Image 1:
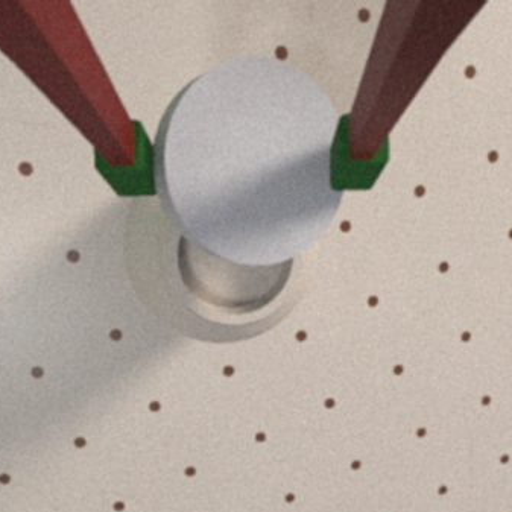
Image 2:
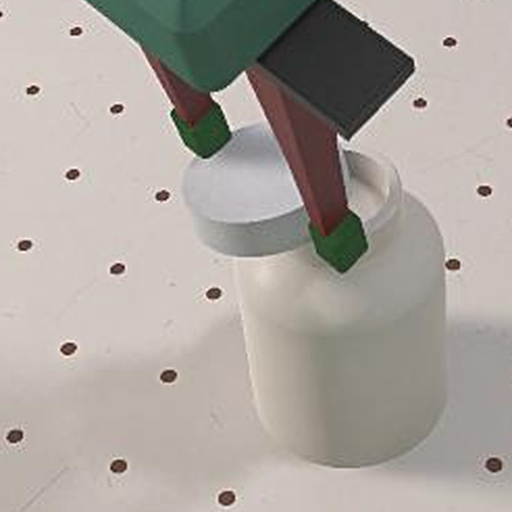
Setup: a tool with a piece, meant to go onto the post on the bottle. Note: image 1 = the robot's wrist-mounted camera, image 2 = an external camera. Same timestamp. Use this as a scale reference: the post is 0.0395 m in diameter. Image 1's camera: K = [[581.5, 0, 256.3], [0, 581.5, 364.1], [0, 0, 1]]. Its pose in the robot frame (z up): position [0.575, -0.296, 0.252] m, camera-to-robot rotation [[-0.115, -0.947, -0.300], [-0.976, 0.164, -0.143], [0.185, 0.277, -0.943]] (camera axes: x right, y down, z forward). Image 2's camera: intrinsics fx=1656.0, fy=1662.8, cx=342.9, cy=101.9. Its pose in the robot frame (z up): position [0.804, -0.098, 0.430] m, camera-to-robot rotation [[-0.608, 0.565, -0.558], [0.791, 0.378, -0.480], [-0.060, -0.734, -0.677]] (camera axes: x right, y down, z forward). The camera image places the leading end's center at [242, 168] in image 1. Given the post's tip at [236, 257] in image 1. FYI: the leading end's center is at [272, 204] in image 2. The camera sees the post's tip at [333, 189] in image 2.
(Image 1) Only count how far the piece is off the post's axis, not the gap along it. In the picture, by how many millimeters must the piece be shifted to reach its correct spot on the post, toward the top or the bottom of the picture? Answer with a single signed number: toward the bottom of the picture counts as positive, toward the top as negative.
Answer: +22.8 mm

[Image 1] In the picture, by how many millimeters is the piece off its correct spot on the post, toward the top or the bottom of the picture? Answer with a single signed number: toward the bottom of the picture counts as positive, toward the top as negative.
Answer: -22.8 mm

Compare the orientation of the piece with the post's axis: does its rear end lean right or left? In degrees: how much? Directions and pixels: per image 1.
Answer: right, 12°

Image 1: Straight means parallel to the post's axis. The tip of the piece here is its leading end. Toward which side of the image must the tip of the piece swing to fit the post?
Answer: Right

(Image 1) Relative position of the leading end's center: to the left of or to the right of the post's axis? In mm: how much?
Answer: left, 0.1 mm

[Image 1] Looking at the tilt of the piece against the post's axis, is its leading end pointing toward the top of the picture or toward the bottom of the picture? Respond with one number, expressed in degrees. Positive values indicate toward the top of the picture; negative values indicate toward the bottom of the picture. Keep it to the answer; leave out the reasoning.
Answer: 0
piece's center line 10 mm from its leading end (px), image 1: [258, 166]
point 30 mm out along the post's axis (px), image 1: [256, 270]
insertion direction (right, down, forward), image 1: [-0.19, -0.28, 0.94]
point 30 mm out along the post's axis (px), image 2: [326, 112]
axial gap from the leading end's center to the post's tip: 11.9 mm
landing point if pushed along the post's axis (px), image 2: [276, 233]
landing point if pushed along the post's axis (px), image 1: [235, 169]
